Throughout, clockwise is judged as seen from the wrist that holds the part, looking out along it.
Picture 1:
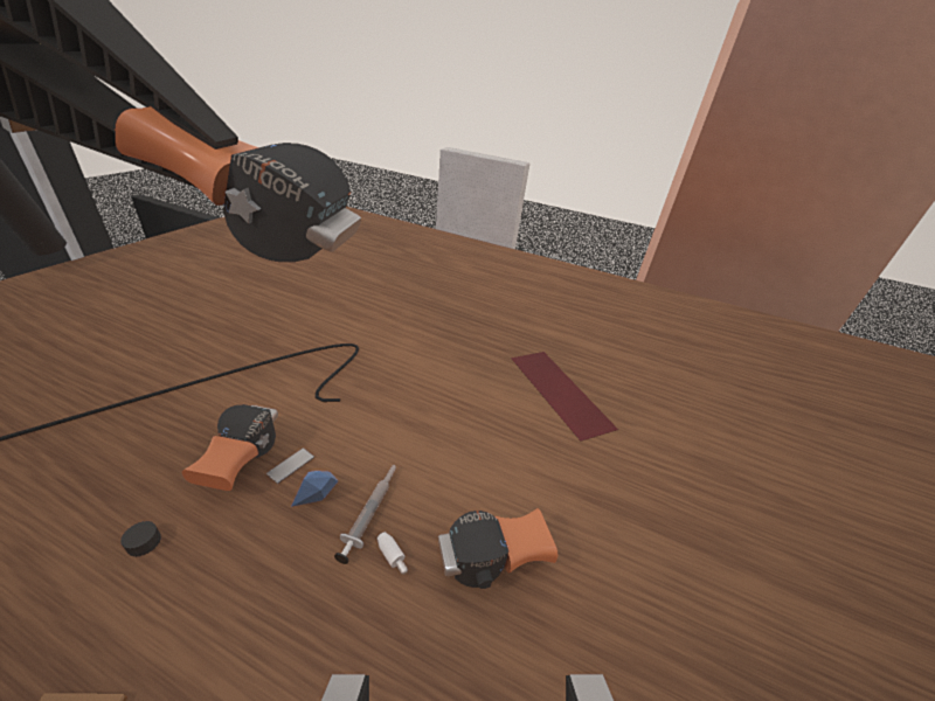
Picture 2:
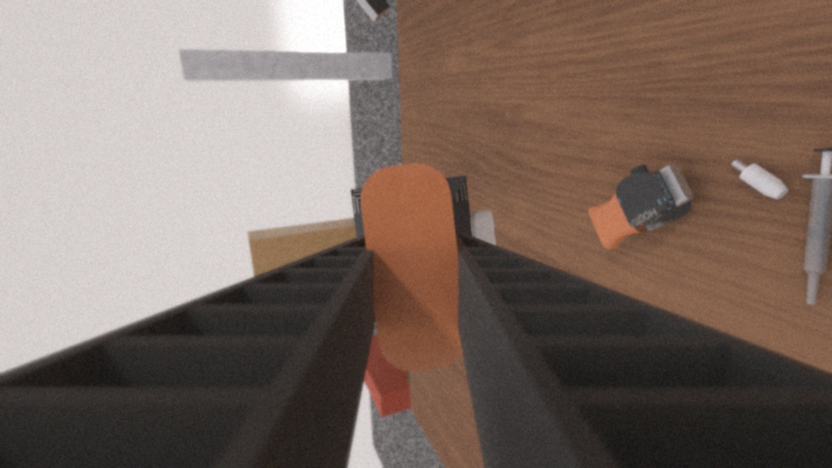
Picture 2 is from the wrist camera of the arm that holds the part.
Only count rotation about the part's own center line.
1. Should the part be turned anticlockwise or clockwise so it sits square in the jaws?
Clockwise
